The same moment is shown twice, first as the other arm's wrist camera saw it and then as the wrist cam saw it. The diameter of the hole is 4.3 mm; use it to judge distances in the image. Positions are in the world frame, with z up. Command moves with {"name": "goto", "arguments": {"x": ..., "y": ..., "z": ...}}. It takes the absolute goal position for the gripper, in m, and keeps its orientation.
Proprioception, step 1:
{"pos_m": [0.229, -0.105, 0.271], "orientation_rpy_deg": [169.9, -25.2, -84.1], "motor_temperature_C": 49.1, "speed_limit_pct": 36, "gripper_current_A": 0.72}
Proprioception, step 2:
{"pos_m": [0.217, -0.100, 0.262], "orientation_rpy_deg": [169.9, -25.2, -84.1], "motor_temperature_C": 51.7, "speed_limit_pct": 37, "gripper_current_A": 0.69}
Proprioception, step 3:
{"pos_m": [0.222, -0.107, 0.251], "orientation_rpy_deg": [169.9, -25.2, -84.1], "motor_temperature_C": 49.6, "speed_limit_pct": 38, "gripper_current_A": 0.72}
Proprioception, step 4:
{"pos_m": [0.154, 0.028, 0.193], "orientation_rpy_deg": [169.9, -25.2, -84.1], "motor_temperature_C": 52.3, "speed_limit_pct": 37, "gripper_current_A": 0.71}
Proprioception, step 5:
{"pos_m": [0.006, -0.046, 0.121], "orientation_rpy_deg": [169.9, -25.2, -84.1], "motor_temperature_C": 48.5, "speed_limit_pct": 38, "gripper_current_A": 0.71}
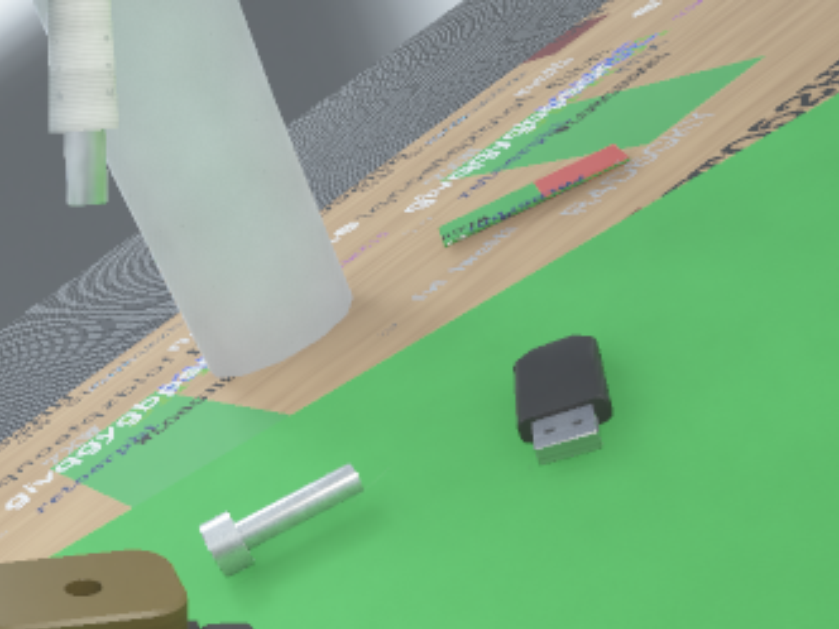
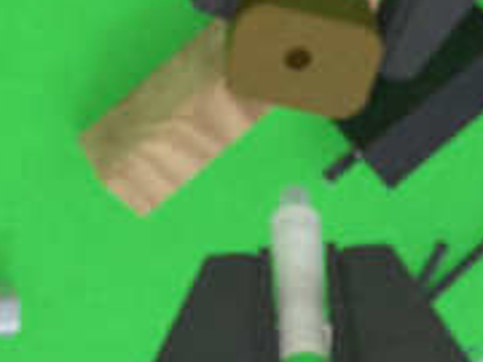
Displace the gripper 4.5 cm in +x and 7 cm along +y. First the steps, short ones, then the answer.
Now at [0.006, -0.046, 0.121]
Move by [0.045, 0.070, 0.000]
x: 0.006 + 0.045 = 0.051
y: -0.046 + 0.070 = 0.024
z: 0.121 + 0.000 = 0.121
Final answer: {"name": "goto", "arguments": {"x": 0.051, "y": 0.024, "z": 0.121}}
